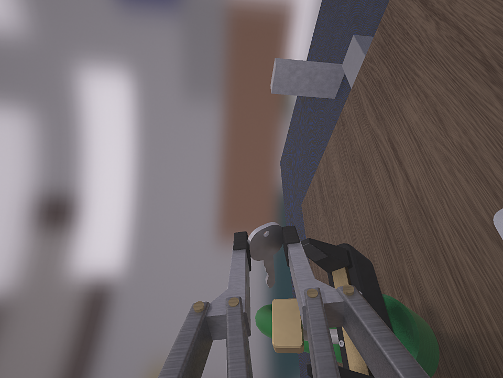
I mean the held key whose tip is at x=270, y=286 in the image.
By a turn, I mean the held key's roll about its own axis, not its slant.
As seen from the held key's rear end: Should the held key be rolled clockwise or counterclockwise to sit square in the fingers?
clockwise
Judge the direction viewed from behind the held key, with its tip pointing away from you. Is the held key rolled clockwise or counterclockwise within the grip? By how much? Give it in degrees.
27 deg counterclockwise
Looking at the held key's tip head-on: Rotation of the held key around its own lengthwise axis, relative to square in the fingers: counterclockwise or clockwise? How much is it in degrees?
27 deg clockwise
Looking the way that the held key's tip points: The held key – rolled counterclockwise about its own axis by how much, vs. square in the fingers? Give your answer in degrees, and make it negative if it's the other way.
27
